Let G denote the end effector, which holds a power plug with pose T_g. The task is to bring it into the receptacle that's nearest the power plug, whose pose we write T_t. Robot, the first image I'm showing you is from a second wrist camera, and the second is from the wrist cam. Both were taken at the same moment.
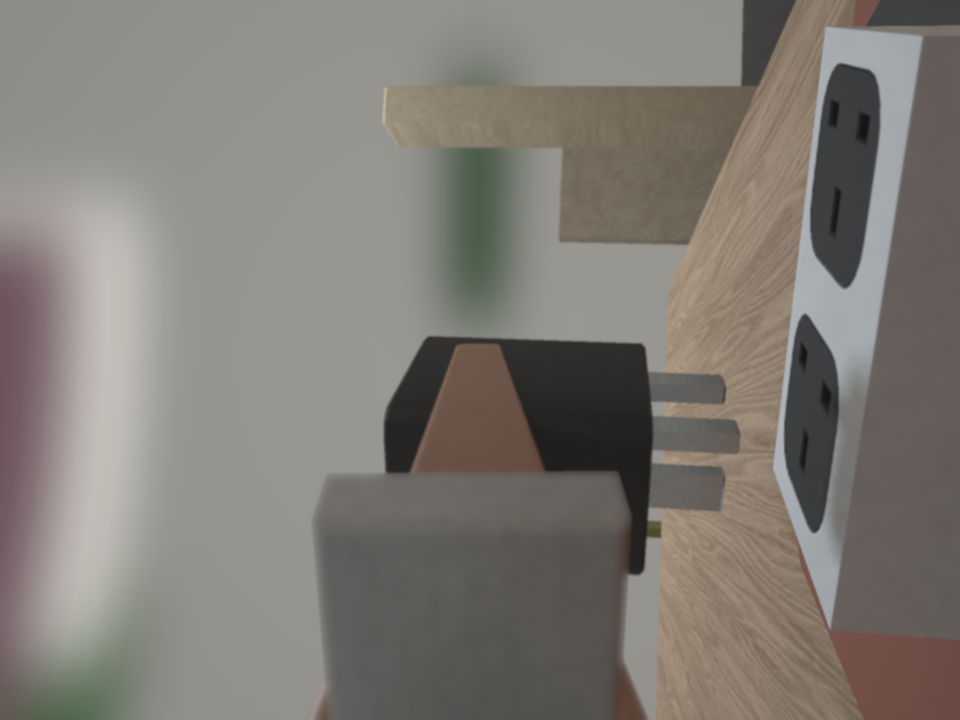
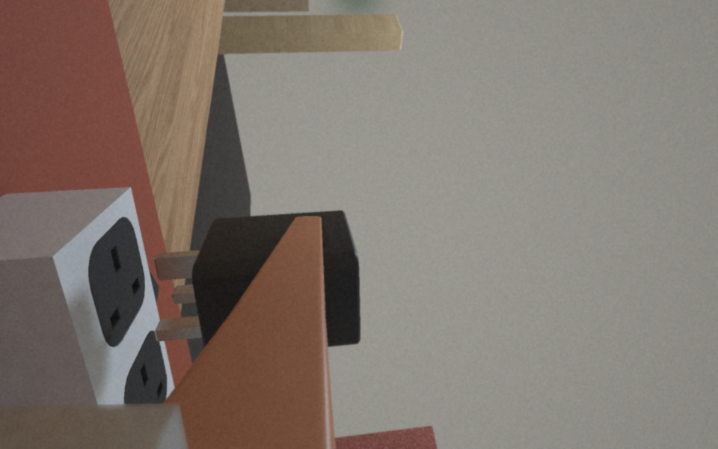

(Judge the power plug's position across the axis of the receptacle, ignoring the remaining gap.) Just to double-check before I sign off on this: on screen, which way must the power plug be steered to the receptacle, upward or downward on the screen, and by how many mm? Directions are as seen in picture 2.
Upward, 4.0 mm
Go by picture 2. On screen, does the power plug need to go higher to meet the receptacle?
Yes
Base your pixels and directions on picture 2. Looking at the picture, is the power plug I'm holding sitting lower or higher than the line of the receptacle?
lower
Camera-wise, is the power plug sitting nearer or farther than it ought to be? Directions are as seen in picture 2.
nearer
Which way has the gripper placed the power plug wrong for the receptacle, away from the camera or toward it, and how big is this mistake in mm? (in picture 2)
Toward the camera, 13.2 mm.
